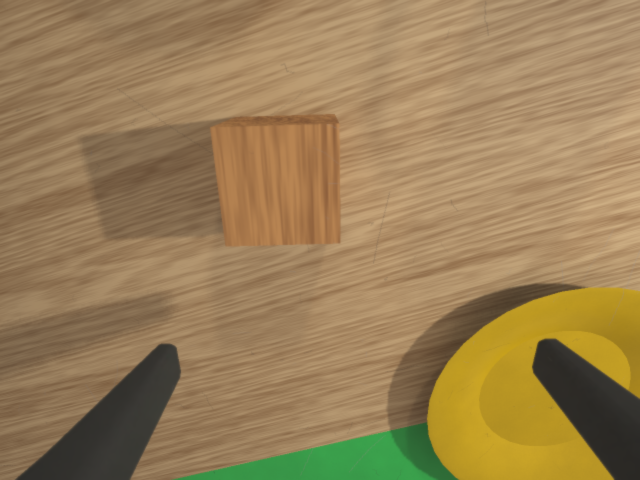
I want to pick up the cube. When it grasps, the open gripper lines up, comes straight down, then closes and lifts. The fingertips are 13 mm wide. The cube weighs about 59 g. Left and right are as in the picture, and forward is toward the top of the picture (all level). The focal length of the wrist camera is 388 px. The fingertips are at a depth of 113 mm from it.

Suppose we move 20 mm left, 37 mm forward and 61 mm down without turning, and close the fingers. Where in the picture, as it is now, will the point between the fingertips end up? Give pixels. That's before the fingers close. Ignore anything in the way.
(295, 183)

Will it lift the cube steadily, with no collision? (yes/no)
yes

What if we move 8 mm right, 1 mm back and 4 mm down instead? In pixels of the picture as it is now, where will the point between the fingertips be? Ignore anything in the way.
(381, 350)

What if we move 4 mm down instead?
(355, 348)

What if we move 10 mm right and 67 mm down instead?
(365, 260)

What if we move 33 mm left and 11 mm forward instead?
(242, 325)
